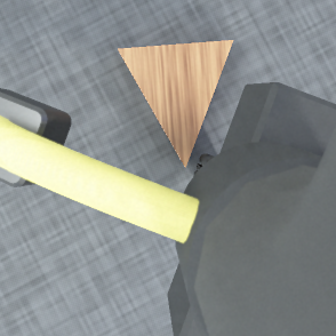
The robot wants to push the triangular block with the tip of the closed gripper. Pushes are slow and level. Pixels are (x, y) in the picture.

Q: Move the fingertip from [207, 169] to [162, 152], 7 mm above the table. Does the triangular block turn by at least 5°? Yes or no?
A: Yes
